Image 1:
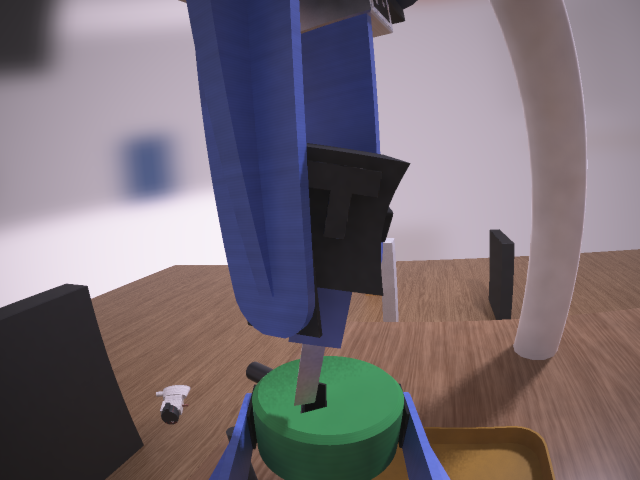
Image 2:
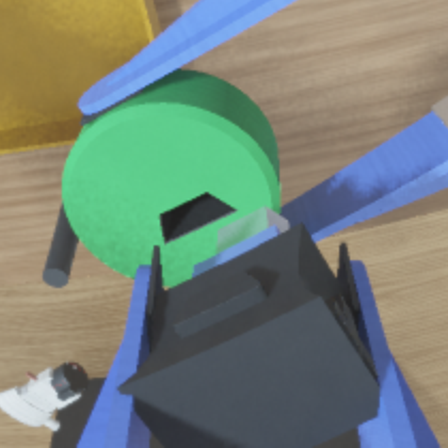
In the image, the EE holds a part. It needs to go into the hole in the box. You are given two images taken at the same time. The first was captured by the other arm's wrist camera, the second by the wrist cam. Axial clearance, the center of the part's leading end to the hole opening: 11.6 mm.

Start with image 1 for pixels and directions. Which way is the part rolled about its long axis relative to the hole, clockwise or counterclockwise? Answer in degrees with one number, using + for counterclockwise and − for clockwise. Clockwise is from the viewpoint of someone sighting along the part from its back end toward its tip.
-1
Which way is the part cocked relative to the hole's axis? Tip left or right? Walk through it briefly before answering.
Tip at (306, 388)
50 mm back along its center line: (336, 195)
If it were straight, that would be at (303, 190)
The difference has a component of 32.1 px right
At about 4.76 px/mm, that's 32.1 / 4.76 = 6.7 mm
Its back end leans asin(6.7 / 50) = 8° that way, so its tip points left
Final answer: Left
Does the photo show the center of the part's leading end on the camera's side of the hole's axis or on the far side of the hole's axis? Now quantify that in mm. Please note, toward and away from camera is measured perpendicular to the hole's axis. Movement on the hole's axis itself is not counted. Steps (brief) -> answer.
Image 1: tip at (306, 388), hole at (314, 394)
Image 2: tip at (247, 227), hole at (191, 216)
Let g be the gap along the axis, d the offset away from image 1's camera, and s the offset to the right in image 1
s ≈ -2.3 mm
In image 1 it looks 1.8 mm out along the axis: 0.81 g + 0.58 d + 0.01 s = 1.8
In image 2 it looks 11.3 mm across the axis (right is positive): -0.74 d - 0.67 s = 11.3
Solving: g = 11.7 mm, d = -13.2 mm
Final answer: Camera's side, 13.2 mm
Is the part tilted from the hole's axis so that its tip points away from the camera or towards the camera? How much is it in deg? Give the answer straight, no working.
Away, 8°
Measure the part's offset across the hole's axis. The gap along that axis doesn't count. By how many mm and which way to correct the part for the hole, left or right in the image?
2.3 mm right
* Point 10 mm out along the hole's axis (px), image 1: (314, 367)
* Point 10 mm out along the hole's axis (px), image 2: (187, 241)
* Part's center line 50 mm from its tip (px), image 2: (254, 364)
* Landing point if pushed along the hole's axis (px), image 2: (248, 197)
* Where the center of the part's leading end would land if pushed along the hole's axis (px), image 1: (306, 421)
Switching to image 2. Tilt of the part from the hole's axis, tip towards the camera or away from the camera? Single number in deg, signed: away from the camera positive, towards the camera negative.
11
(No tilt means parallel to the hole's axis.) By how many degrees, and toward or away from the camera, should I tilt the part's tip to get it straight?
11 degrees, toward the camera.
